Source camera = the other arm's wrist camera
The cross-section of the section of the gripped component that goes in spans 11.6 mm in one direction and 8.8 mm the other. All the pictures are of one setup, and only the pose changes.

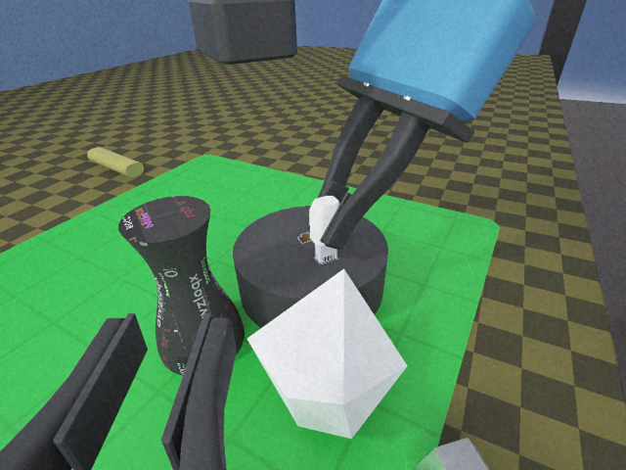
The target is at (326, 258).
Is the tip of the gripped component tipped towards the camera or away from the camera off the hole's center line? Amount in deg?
0 degrees
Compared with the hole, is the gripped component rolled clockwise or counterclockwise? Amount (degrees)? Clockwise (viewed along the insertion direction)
0 degrees
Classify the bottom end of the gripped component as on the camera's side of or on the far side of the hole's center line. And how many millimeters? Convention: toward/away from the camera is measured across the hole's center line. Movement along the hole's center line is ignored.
0.1 mm to the far side
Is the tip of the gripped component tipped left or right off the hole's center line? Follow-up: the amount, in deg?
0 degrees
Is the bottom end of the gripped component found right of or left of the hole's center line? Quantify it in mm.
0.0 mm
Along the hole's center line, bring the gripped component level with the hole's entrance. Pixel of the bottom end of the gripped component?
(326, 258)
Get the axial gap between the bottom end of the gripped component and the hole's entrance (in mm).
0.2

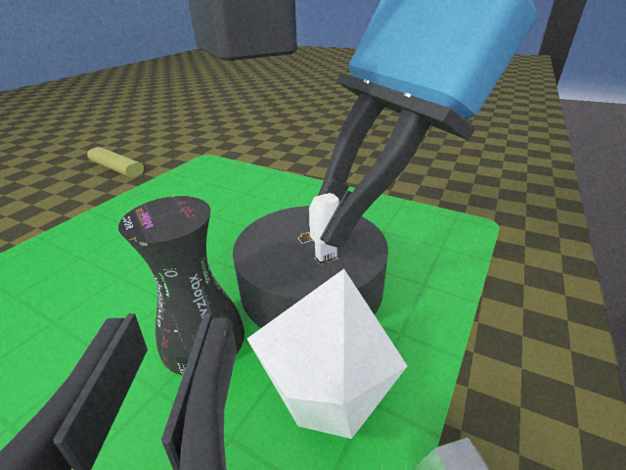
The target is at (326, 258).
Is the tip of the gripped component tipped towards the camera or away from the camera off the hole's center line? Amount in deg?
0 degrees
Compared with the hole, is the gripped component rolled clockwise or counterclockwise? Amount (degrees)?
0 degrees
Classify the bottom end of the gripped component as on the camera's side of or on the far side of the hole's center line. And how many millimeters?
0.0 mm
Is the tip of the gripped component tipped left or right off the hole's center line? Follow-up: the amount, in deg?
0 degrees
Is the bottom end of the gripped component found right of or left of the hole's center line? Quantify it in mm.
0.0 mm
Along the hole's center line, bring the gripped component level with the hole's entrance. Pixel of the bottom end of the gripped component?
(326, 258)
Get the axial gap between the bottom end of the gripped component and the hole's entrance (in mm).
1.6

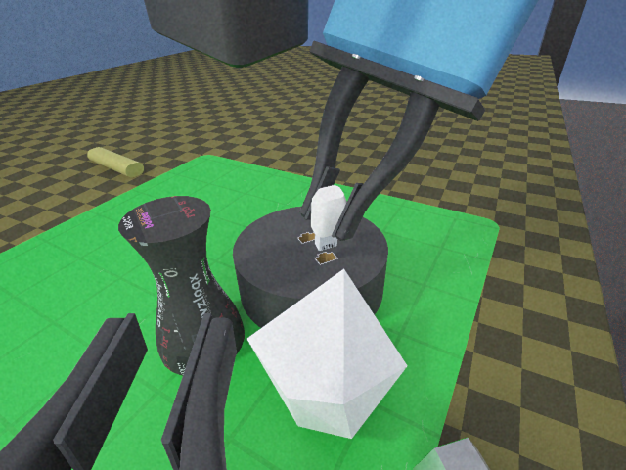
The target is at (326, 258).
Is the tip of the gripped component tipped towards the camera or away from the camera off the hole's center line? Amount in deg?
12 degrees away
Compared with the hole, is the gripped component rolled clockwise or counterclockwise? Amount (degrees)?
5 degrees clockwise
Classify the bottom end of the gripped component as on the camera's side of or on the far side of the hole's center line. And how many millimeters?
1.4 mm to the camera's side
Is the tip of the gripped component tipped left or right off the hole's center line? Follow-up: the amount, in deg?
4 degrees left
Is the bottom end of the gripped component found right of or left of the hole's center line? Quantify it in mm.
0.2 mm left
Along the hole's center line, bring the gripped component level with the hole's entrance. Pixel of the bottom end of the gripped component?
(325, 259)
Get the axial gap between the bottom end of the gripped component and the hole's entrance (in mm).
11.4

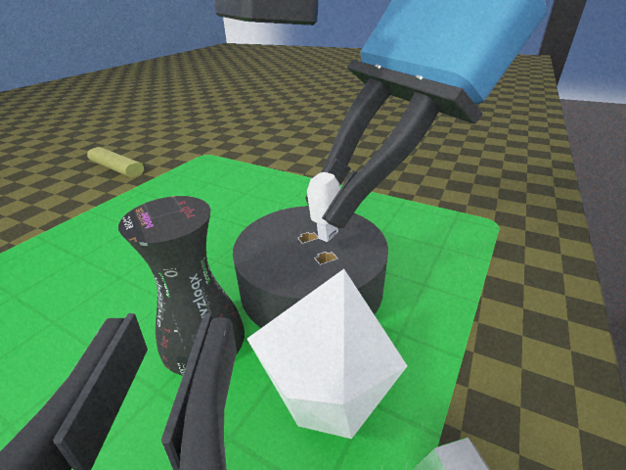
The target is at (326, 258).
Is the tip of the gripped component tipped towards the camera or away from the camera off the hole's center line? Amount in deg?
4 degrees away
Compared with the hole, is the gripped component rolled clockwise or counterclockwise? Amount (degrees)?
24 degrees counterclockwise
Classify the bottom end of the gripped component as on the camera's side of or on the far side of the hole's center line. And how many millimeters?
8.3 mm to the far side
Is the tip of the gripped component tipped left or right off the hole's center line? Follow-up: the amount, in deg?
5 degrees right
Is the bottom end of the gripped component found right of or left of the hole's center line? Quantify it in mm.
1.5 mm right
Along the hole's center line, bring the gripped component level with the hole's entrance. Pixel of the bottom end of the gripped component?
(328, 250)
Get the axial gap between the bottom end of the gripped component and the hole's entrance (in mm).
11.5

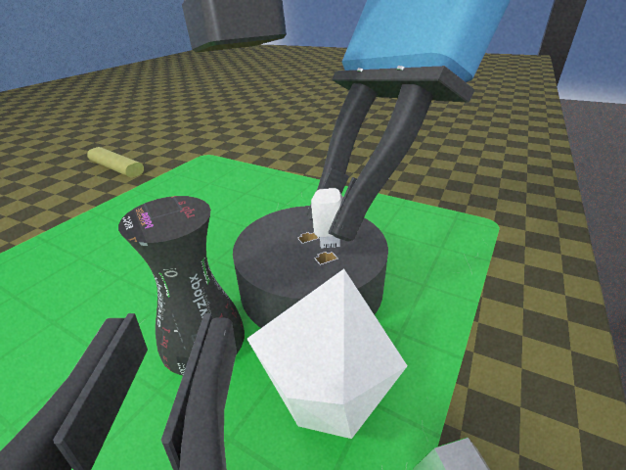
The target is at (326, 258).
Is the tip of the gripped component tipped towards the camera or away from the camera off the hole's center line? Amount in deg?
16 degrees away
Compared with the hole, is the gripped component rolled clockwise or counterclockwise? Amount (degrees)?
24 degrees clockwise
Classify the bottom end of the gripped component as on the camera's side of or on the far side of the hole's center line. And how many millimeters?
1.0 mm to the far side
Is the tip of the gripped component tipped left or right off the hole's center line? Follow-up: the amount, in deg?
2 degrees right
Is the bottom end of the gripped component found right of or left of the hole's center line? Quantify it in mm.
2.3 mm right
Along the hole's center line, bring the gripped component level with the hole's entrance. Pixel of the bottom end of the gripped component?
(329, 257)
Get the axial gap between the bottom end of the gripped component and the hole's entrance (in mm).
10.8

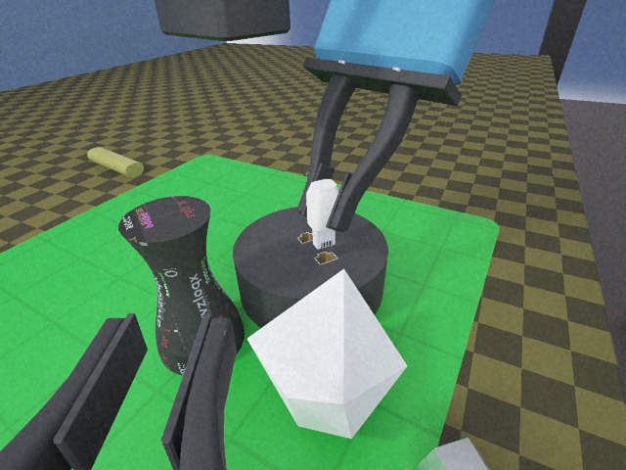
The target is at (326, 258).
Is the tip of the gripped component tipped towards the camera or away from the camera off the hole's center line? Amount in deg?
0 degrees
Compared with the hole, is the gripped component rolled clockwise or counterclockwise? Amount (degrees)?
2 degrees clockwise
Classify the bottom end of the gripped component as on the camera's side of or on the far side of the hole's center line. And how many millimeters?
0.7 mm to the far side
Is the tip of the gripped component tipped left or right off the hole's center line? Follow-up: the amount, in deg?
0 degrees
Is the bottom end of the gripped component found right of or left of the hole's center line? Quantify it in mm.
1.3 mm left
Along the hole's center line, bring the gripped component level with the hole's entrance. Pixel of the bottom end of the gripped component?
(324, 257)
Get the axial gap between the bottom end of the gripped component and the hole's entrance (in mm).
10.2

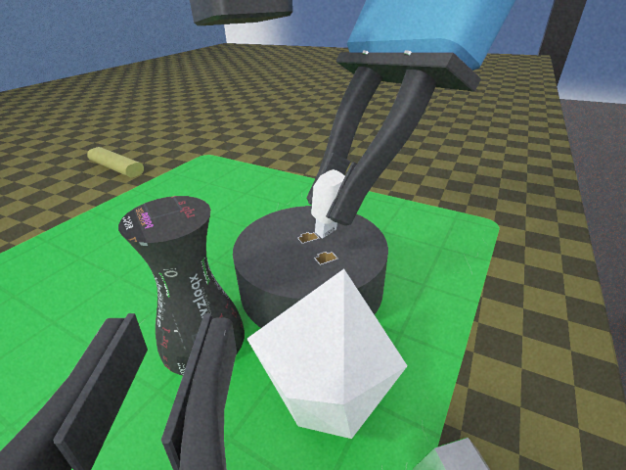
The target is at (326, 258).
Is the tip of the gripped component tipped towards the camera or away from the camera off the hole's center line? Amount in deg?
12 degrees away
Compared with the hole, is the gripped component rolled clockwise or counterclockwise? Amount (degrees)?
16 degrees counterclockwise
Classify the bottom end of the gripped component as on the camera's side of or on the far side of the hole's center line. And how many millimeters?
4.1 mm to the far side
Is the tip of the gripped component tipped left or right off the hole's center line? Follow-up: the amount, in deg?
5 degrees left
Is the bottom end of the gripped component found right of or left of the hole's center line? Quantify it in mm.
0.3 mm left
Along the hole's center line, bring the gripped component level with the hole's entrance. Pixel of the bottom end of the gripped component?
(325, 254)
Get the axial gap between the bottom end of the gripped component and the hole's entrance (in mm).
17.5

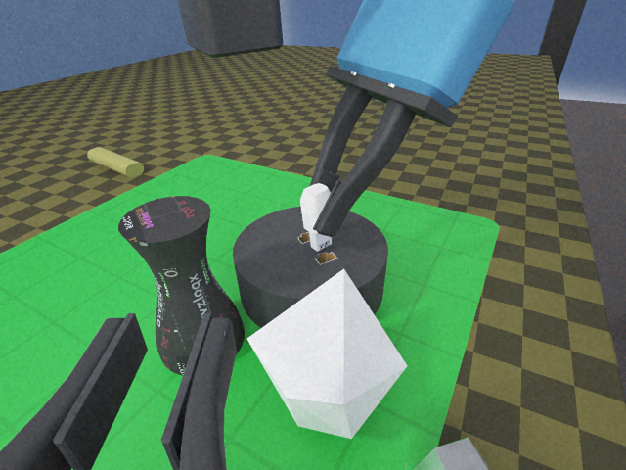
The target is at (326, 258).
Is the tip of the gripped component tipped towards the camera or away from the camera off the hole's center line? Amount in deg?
0 degrees
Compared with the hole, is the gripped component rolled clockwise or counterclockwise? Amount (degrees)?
10 degrees counterclockwise
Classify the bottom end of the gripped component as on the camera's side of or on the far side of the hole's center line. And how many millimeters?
8.7 mm to the far side
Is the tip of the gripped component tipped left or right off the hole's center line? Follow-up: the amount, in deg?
4 degrees right
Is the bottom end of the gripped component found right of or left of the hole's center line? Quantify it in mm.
2.9 mm left
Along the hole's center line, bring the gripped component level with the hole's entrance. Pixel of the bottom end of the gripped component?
(321, 249)
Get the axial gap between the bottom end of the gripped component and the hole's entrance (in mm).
3.4
